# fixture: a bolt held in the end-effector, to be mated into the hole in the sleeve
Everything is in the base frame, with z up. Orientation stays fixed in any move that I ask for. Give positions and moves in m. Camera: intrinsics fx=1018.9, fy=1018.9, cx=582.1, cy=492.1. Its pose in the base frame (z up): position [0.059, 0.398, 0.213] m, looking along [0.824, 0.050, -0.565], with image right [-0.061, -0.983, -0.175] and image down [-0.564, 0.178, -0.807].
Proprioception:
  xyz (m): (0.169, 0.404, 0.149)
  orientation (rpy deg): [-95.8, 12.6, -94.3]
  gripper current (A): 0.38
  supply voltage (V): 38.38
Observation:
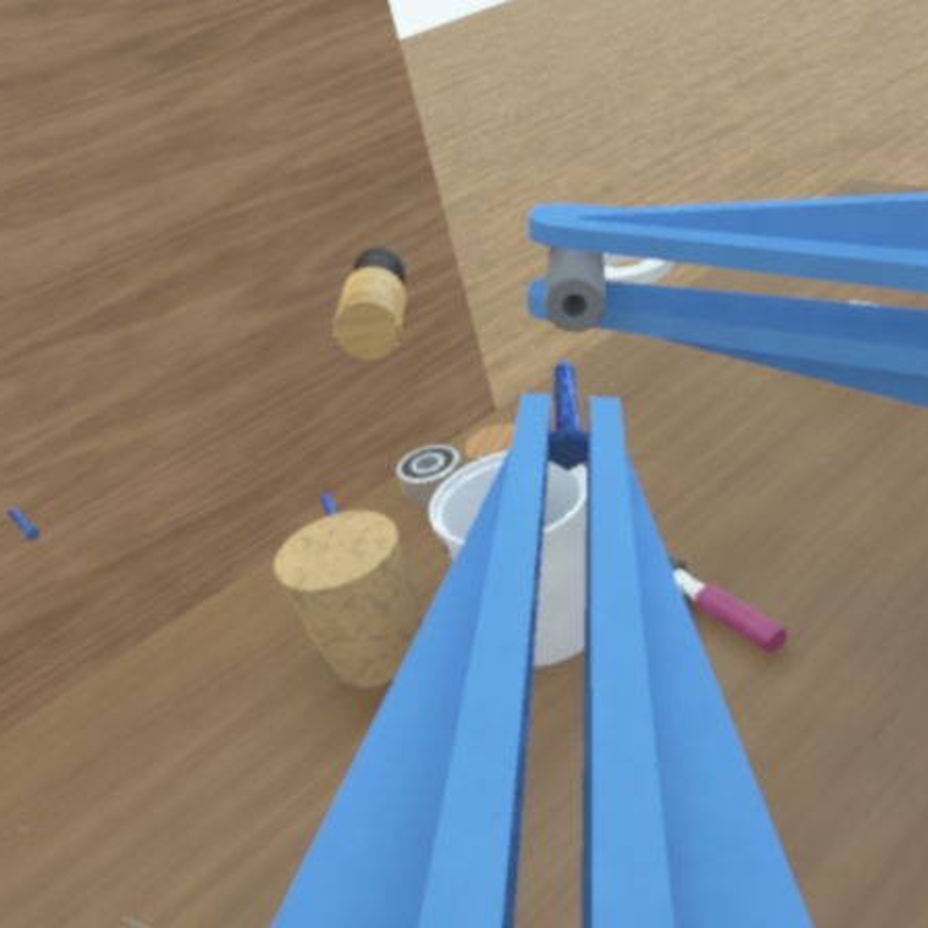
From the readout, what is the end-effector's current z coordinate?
0.149
